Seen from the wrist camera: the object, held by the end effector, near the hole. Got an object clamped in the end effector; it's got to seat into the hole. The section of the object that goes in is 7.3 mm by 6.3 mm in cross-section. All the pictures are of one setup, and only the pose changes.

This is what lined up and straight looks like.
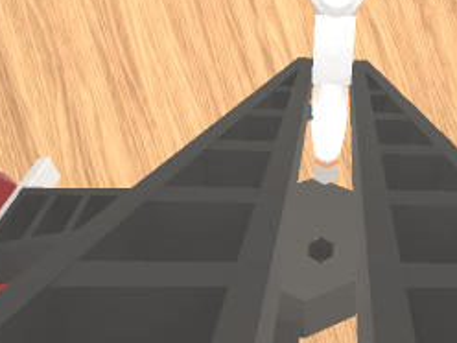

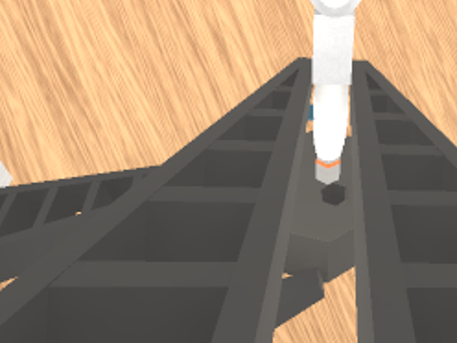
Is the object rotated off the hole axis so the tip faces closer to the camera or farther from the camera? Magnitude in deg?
0 deg
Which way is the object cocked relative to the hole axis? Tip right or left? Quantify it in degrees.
0 deg
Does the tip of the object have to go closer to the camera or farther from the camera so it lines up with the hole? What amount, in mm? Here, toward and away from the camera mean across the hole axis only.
2.9 mm farther
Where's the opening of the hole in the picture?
[334, 193]
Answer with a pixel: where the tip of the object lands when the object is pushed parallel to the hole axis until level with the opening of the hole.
[326, 201]
